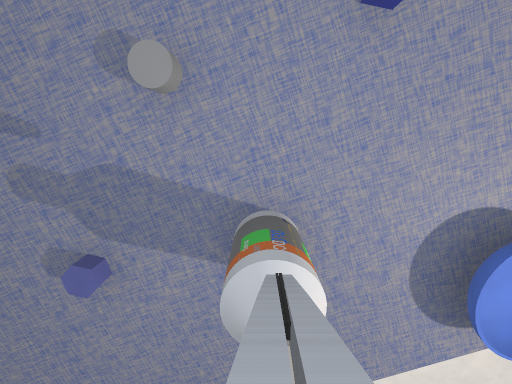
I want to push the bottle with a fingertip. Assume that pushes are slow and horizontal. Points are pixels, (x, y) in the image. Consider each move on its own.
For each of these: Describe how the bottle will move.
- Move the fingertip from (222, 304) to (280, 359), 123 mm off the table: It starts to tip over.
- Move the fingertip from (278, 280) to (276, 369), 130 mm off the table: It starts to tip over.
